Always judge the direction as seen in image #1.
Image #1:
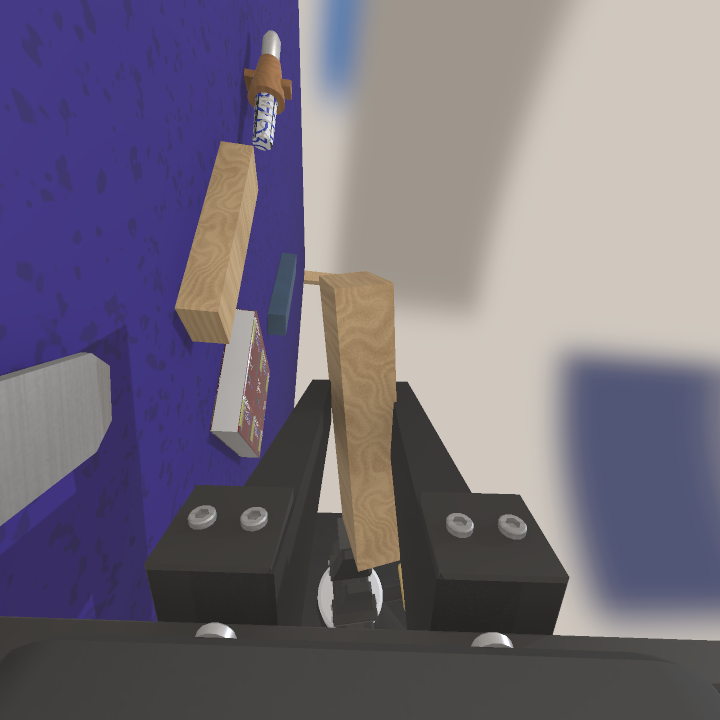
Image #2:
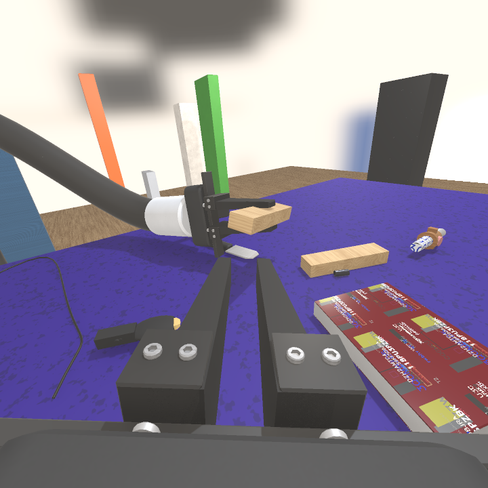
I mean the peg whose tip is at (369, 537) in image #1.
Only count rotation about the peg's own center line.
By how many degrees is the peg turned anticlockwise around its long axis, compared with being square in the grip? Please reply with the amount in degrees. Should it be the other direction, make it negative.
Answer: +15
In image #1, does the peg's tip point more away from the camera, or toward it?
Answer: Away
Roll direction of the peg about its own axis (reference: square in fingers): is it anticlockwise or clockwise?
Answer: Anticlockwise
